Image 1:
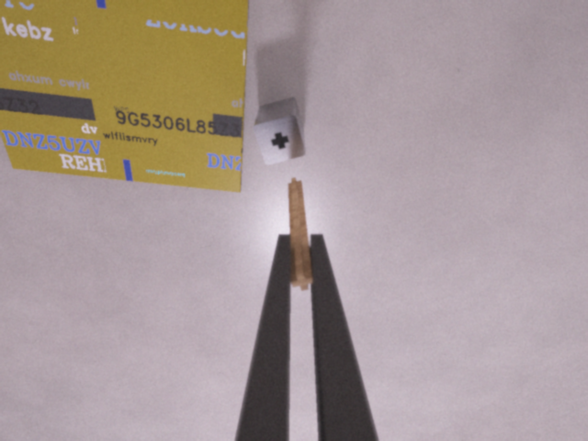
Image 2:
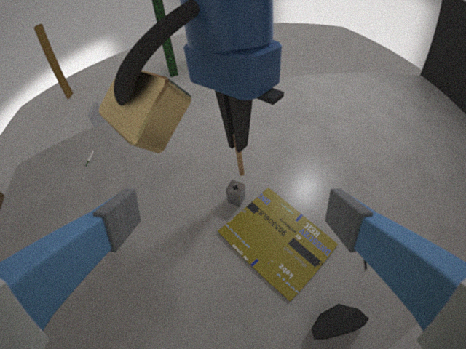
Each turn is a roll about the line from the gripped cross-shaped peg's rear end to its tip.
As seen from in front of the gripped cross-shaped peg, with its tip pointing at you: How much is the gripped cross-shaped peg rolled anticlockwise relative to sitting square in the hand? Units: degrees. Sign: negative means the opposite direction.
-15
